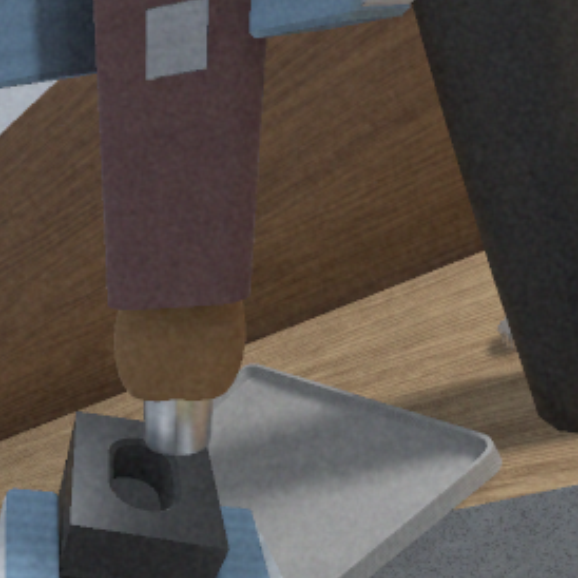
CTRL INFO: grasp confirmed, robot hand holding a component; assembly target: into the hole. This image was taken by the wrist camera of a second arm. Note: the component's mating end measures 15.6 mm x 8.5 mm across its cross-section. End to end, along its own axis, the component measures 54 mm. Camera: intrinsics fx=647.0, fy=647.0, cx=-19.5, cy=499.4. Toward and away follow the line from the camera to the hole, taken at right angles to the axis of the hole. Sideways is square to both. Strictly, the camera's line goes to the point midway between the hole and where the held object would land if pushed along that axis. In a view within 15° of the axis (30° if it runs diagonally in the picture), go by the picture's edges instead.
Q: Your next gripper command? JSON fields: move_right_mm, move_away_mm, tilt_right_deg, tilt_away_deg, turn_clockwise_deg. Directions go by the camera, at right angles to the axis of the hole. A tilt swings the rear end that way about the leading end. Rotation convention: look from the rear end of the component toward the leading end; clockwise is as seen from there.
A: {"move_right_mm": -2.7, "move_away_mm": 2.7, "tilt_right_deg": 16, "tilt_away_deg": -4, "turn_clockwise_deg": -9}
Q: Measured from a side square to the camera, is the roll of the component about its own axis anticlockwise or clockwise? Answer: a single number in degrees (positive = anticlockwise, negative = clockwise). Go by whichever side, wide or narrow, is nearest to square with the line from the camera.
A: -2
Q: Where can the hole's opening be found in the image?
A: (144, 472)
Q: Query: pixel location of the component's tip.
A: (178, 429)
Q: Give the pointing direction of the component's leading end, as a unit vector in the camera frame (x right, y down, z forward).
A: [0.15, 0.85, 0.51]
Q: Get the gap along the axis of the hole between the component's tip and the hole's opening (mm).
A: 10.4 mm
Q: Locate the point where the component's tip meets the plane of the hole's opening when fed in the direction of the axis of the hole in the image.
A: (158, 487)
